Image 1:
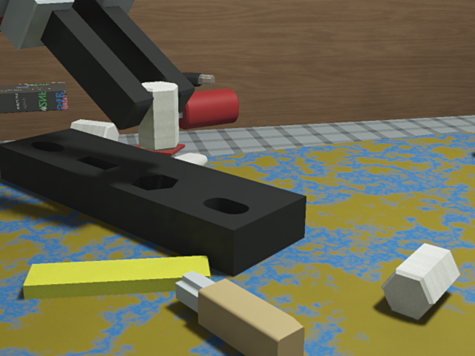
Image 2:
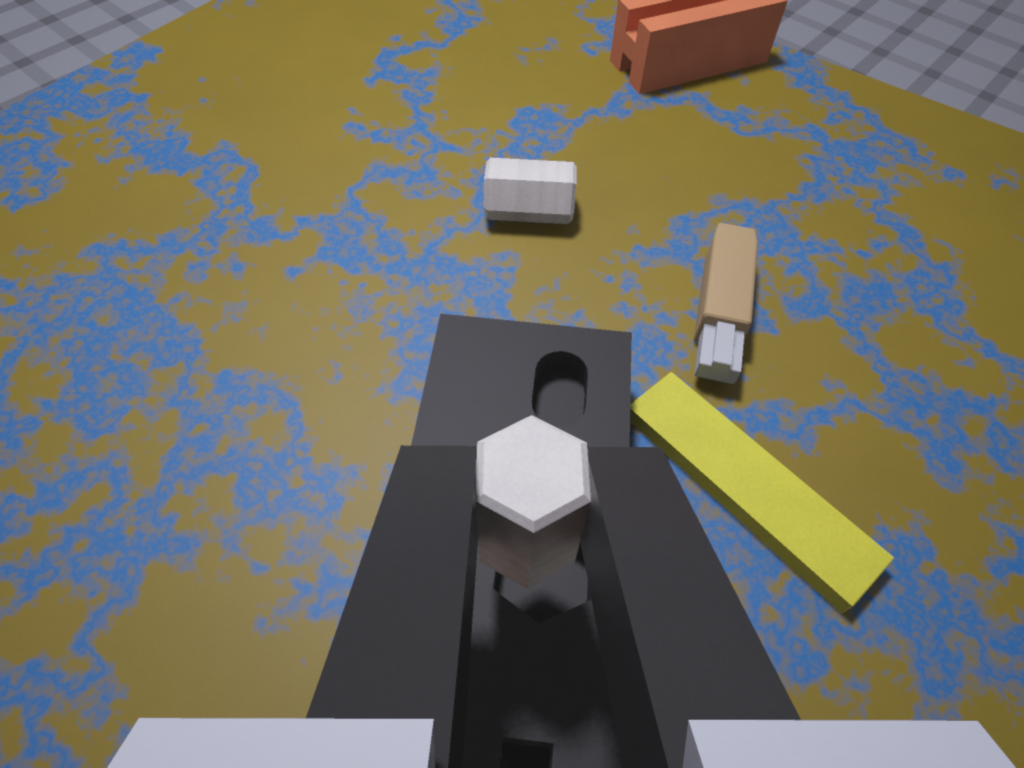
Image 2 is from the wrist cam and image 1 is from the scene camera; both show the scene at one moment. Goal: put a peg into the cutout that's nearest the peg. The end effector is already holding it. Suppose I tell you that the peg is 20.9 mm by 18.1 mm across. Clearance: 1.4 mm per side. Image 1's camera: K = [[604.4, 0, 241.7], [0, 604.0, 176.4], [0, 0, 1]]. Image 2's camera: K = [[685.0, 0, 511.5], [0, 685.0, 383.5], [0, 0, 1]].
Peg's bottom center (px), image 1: (159, 146)
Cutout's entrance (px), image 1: (155, 182)
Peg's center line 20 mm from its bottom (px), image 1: (157, 106)
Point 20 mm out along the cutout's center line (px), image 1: (153, 143)
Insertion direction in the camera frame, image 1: [-0.01, 0.94, 0.33]
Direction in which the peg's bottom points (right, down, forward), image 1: [-0.01, 0.94, 0.33]
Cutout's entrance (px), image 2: (543, 566)
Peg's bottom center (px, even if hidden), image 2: (526, 538)
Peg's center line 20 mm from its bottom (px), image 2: (530, 495)
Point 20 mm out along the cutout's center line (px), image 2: (549, 532)
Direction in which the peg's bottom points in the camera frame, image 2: [-0.01, 0.56, 0.83]
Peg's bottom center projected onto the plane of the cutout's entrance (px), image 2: (524, 568)
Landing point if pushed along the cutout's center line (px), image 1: (160, 179)
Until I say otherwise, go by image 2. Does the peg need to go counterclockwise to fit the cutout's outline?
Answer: No
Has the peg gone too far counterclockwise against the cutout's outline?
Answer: Yes
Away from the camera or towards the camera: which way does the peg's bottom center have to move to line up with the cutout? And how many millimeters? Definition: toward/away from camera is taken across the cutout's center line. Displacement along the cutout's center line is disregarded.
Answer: 0.9 mm away
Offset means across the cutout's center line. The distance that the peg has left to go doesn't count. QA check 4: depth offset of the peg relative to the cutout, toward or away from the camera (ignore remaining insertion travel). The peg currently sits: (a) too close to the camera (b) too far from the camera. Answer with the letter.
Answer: a
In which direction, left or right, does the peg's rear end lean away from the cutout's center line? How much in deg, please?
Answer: 0 degrees
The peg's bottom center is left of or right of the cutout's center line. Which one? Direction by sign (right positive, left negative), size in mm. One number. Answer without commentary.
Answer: -4.3
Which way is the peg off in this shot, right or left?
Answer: It's off to the left.
